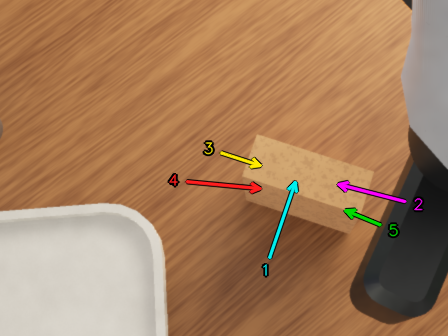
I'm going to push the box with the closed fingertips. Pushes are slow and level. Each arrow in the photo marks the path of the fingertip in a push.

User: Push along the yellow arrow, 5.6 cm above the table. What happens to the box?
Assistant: It slides along with almost no turn.
